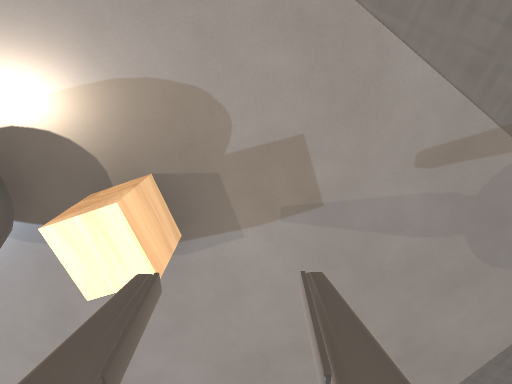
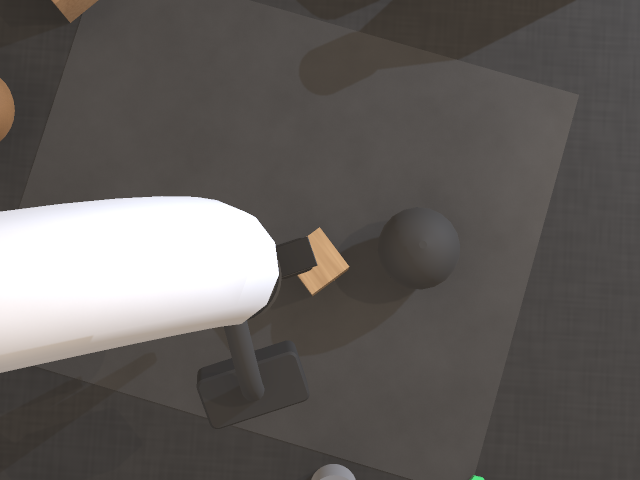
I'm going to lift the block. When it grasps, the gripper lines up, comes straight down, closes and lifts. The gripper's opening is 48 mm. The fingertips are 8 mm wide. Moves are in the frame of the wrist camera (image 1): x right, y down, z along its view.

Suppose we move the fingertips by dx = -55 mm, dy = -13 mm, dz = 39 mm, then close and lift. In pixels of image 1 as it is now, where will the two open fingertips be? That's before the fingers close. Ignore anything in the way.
(75, 228) and (174, 227)

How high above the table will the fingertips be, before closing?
15 mm

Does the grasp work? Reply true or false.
true

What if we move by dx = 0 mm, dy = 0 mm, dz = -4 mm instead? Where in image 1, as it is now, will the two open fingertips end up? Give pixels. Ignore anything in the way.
(157, 285) and (301, 283)

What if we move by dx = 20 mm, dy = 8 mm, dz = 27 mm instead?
(227, 279) and (336, 278)

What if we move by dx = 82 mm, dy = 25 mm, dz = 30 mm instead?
(363, 315) and (469, 314)

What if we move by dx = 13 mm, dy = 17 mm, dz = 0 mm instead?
(198, 330) and (336, 328)
